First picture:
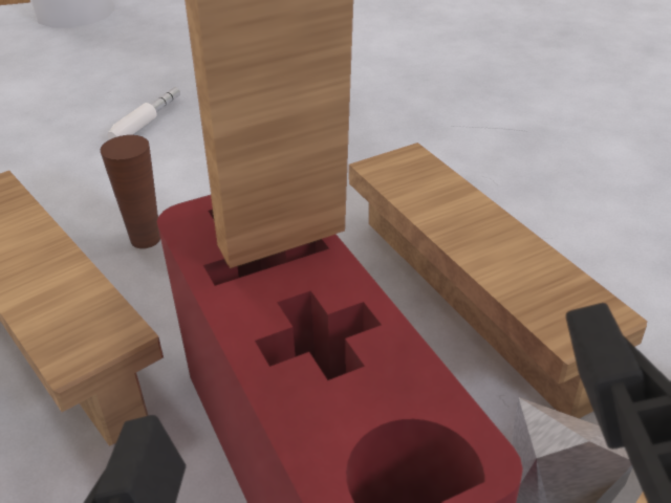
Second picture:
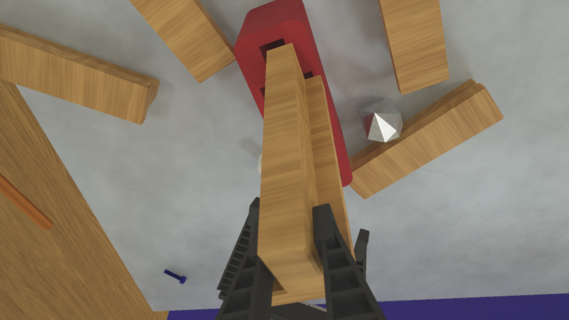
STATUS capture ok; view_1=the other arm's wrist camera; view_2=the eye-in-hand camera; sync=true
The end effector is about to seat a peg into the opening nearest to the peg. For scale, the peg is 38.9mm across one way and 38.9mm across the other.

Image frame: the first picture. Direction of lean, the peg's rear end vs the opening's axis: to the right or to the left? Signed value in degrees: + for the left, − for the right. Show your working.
Tip at [265, 213]
50 mm back along its center line: [256, 82]
If it were straight, that would be at [251, 71]
The difference has a component of 3.8 px to the right
At about 3.54 px/mm, that's 3.8 / 3.54 = 1.1 mm
Its rear end leans asin(1.1 / 50) = 1° that way, so its tip points to the left
So: -1
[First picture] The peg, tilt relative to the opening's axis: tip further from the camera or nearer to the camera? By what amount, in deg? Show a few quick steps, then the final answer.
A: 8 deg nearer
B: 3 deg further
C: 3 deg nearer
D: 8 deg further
If it were straight, the peg would be seen about 55° from end-on
It's seen about 47° from end-on
Its rear end leans 55 - 47 = 8° nearer to the camera, so its tip points further from the camera
So: D
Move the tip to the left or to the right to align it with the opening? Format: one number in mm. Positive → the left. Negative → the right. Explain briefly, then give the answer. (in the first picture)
Tip at [265, 213], opening at [251, 233]
Gap along the axis ≈ 7.1 mm
Pushed straight in, it lands at [267, 230]
Its miss has a component of 16.5 px to the right
Scale that way ≈ 3.01 px/mm
Offset = 16.5 / 3.01 = 5.5 mm
So: 5.5
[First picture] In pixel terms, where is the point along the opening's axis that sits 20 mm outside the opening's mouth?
[245, 183]
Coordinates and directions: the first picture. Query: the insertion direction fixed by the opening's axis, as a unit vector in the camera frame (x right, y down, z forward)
[0.02, 0.78, 0.62]
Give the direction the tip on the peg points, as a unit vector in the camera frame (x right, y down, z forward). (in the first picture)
[-0.02, 0.70, 0.72]
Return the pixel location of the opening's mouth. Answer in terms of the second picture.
[281, 69]
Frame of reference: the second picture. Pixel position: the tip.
[289, 71]
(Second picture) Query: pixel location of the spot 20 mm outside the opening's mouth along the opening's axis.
[280, 81]
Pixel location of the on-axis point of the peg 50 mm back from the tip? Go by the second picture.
[291, 116]
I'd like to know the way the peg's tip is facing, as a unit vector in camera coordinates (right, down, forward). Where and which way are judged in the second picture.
[-0.01, -0.70, 0.72]
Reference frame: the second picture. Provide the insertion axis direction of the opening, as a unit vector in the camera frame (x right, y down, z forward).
[0.01, -0.60, 0.80]
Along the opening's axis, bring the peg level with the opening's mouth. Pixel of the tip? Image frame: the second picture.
[289, 67]
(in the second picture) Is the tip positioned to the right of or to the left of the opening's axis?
right
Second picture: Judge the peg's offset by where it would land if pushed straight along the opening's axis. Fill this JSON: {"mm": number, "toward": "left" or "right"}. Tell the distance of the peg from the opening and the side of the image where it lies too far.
{"mm": 5.4, "toward": "right"}
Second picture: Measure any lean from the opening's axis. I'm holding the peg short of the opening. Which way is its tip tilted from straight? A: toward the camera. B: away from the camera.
A
